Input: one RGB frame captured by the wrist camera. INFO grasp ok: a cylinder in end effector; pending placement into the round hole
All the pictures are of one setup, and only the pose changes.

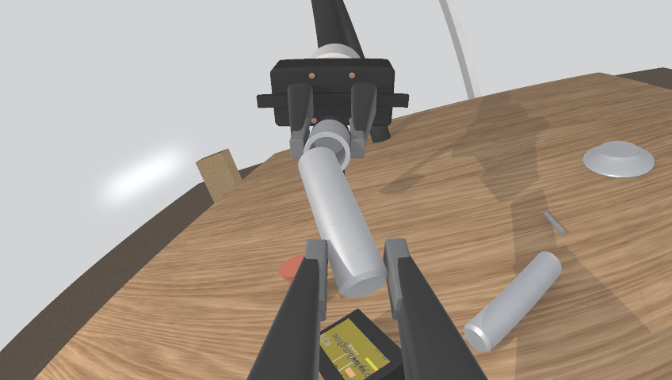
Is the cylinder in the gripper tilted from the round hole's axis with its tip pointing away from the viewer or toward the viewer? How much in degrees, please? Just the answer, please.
toward, 20°

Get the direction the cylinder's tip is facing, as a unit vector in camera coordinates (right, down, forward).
[-0.29, -0.71, 0.64]

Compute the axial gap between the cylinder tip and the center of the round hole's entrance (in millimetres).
16.6 mm

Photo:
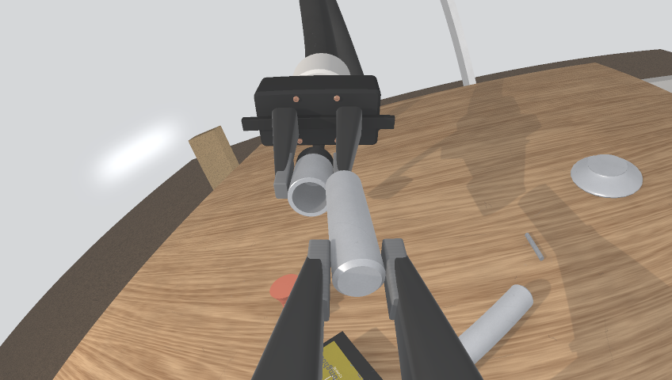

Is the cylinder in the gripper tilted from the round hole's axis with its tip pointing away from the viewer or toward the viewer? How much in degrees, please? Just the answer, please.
0°

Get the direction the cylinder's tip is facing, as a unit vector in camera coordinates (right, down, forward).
[-0.06, -0.49, 0.87]

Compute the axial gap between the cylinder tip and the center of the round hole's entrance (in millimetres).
3.3 mm

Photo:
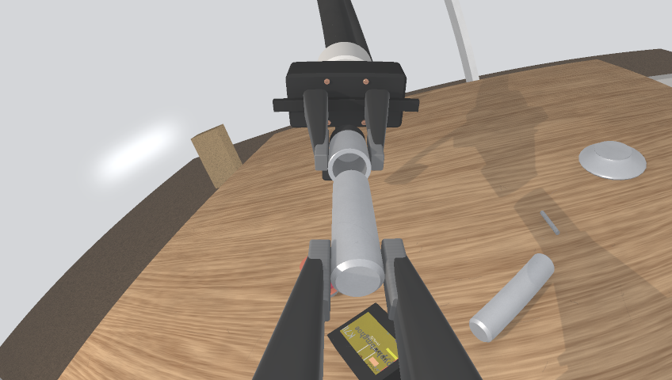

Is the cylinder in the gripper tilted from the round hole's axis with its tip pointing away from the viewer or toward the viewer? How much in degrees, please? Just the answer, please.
0°

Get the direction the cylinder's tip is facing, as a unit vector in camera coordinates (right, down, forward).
[0.00, -0.50, 0.87]

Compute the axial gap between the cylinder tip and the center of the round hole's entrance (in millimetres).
21.7 mm

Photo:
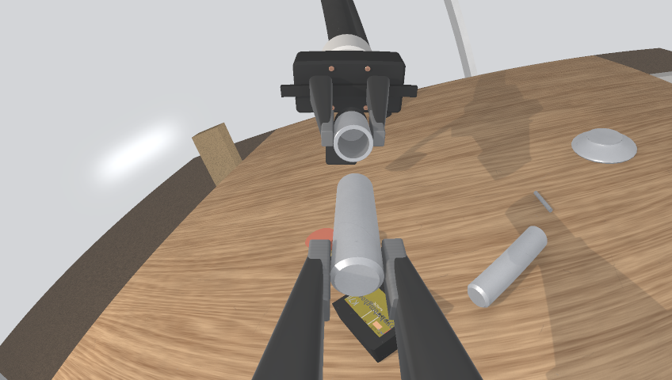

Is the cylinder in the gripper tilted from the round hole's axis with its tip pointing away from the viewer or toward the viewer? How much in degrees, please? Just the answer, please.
away, 2°

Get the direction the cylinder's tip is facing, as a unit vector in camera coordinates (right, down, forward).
[0.04, -0.46, 0.89]

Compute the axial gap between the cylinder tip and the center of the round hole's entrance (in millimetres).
45.9 mm

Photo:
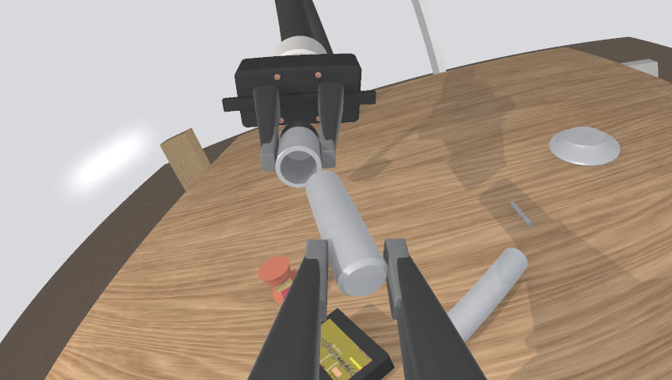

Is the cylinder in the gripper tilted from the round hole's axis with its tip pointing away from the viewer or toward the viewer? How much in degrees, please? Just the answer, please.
0°

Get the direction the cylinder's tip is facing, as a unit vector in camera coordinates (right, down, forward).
[-0.24, -0.49, 0.84]

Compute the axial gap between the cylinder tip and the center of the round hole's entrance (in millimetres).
11.7 mm

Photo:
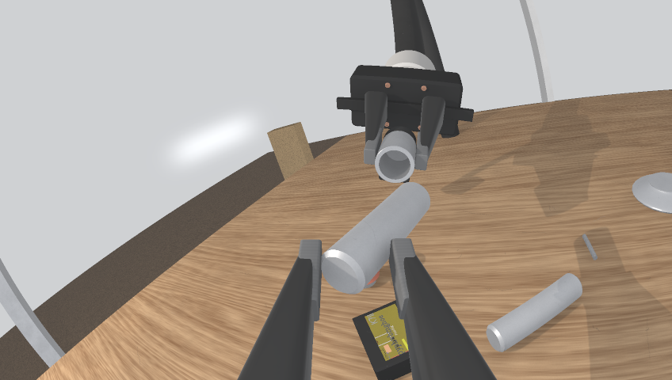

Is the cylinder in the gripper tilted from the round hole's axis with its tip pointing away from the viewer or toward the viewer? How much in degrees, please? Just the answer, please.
away, 1°

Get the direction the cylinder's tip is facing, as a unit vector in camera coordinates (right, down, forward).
[0.56, -0.37, 0.74]

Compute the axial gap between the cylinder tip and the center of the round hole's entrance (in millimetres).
43.6 mm

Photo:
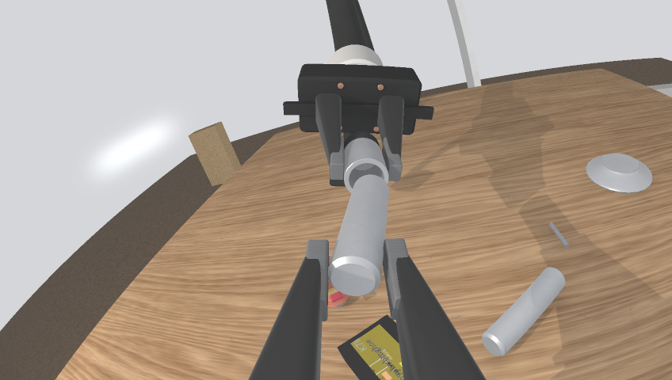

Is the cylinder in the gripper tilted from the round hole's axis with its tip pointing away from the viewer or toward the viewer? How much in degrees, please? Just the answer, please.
away, 5°

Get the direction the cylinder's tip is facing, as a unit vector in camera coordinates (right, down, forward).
[0.18, -0.45, 0.87]

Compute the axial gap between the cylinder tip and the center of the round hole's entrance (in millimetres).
12.8 mm

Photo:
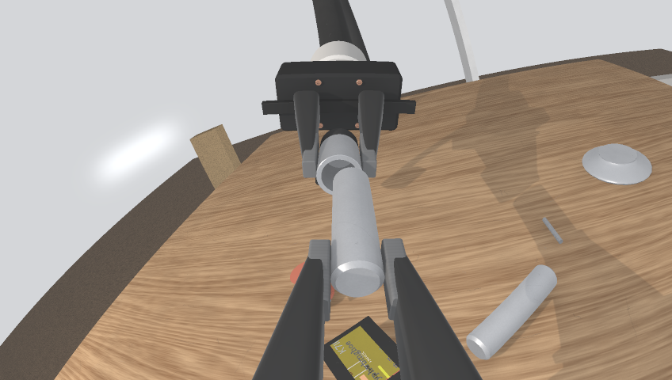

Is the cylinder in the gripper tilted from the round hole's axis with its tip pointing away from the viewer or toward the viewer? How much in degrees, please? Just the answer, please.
toward, 2°

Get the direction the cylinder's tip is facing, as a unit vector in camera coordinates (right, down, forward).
[0.00, -0.52, 0.85]

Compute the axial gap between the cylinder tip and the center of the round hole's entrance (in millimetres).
7.6 mm
